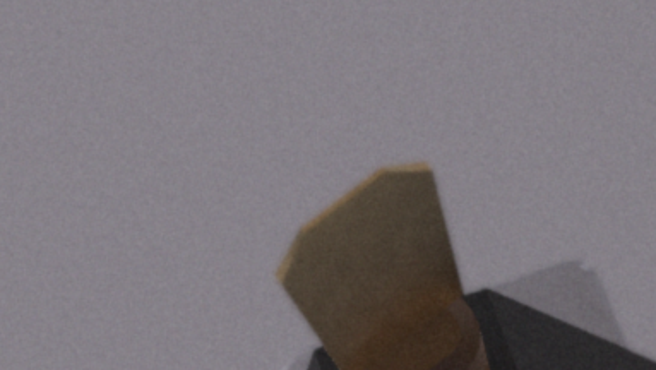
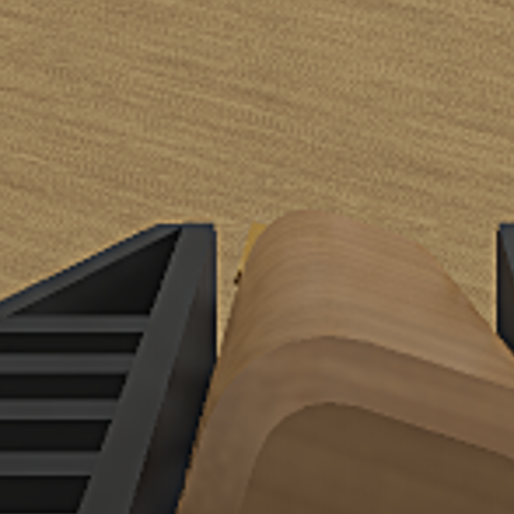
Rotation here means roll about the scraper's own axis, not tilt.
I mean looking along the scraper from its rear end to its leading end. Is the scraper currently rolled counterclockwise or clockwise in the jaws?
clockwise

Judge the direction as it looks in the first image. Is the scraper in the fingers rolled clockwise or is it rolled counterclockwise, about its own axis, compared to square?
counterclockwise

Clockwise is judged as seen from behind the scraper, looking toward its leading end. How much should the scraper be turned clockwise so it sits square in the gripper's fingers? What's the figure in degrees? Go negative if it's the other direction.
-18
